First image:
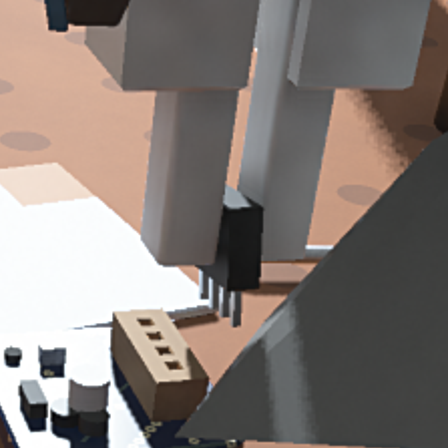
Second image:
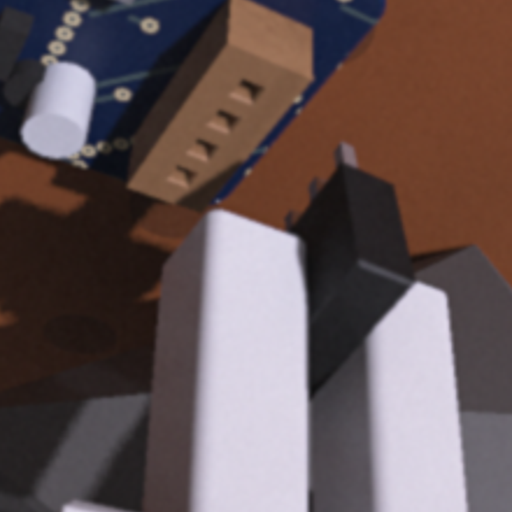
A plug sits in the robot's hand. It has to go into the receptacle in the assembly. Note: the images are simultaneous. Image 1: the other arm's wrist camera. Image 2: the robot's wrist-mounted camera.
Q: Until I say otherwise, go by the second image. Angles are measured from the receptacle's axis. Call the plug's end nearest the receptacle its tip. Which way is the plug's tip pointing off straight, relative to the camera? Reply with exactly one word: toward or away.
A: away
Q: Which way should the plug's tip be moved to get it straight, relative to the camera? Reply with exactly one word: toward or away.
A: toward
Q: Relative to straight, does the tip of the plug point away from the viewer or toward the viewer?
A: away
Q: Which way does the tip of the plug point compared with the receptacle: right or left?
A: Left
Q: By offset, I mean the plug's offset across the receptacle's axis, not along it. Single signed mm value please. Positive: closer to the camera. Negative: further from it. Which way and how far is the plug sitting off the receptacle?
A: -4
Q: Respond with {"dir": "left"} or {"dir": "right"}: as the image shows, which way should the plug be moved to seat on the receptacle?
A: {"dir": "left"}
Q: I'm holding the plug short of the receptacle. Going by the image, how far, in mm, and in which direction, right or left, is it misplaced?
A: 10 mm, right
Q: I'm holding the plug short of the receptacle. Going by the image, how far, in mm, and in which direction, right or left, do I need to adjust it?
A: 10 mm, left
